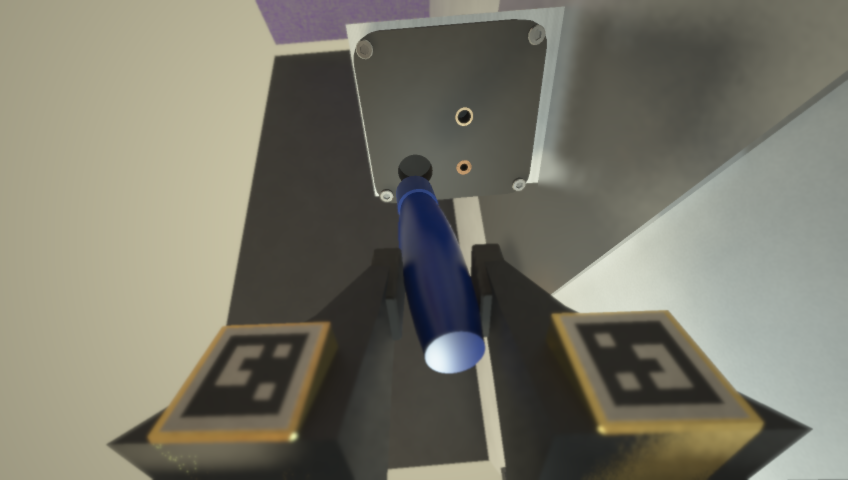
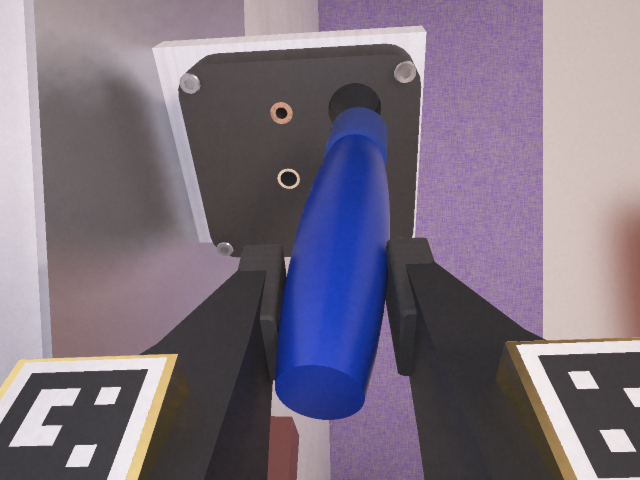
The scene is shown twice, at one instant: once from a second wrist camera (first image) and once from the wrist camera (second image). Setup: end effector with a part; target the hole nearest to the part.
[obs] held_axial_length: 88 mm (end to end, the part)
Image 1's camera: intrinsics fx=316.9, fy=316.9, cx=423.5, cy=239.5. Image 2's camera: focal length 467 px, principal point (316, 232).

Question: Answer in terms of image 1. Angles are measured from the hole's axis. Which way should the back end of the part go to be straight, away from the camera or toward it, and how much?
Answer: Away from the camera, 4 degrees.

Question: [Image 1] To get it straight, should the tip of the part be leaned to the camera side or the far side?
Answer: Lean it 4° to the camera side.

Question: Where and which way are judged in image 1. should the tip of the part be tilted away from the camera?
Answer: no

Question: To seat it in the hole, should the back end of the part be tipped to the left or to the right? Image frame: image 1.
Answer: left

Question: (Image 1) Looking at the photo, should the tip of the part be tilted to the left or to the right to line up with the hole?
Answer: To the right.

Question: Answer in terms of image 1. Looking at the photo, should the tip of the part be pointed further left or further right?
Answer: It should be pointed further right.

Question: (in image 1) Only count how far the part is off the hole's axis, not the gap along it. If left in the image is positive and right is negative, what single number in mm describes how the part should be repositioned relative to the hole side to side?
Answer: -1.2 mm

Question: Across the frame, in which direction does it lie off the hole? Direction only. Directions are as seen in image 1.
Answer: left
